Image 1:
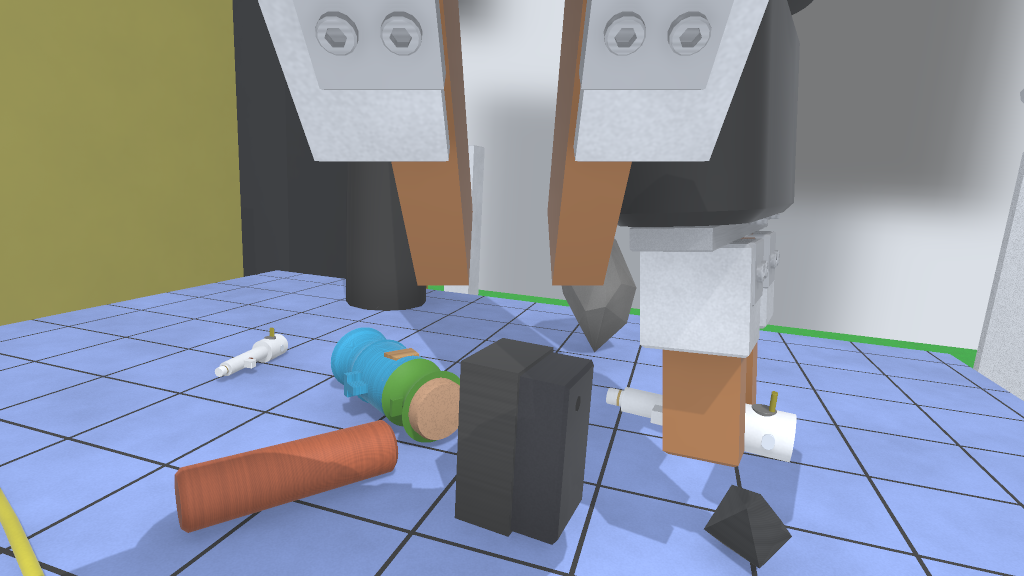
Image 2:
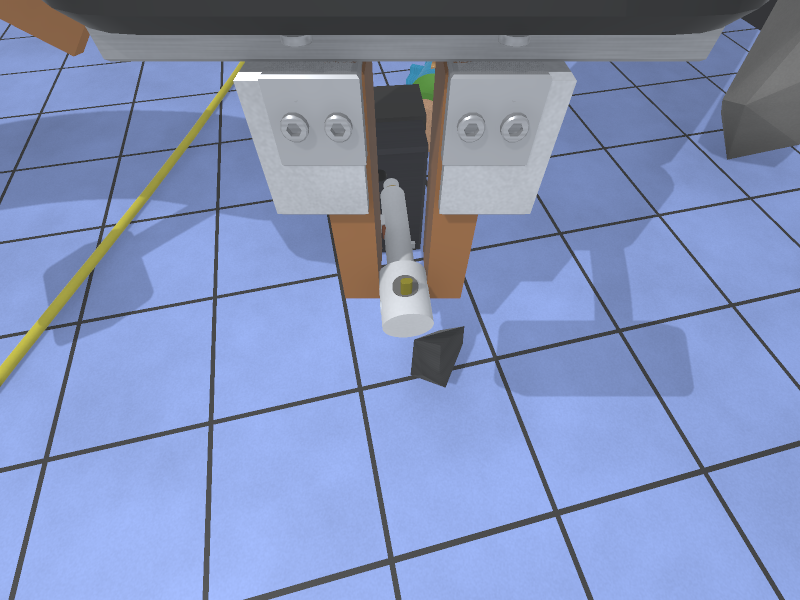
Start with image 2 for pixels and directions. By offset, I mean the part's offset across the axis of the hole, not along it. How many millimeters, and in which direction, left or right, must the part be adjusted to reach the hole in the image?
3.9 mm, left
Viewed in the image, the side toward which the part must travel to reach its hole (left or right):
Left
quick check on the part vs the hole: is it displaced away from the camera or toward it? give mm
toward the camera, 3.8 mm
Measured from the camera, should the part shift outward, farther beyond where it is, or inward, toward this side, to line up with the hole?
Outward
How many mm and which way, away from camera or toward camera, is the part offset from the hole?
3.8 mm toward the camera.
